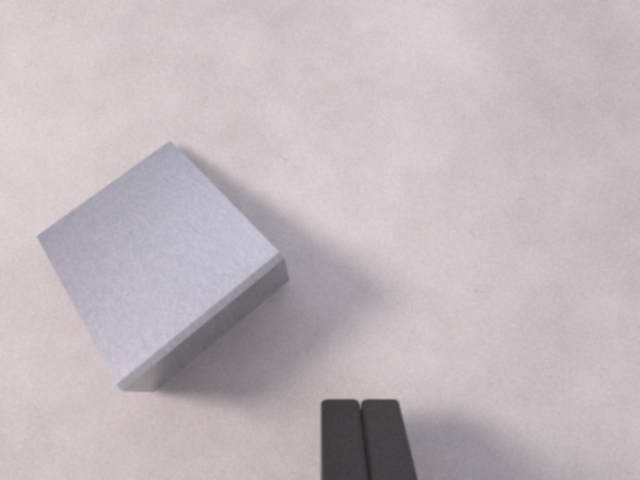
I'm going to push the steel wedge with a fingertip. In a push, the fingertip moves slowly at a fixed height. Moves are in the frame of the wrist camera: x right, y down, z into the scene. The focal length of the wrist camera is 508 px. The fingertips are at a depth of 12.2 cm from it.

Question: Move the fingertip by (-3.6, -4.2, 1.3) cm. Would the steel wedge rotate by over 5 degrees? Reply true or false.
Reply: true

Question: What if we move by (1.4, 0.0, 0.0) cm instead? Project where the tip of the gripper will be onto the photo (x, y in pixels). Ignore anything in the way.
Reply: (417, 432)

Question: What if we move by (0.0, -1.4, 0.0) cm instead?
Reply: (358, 373)

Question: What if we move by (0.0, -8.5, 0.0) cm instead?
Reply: (358, 81)
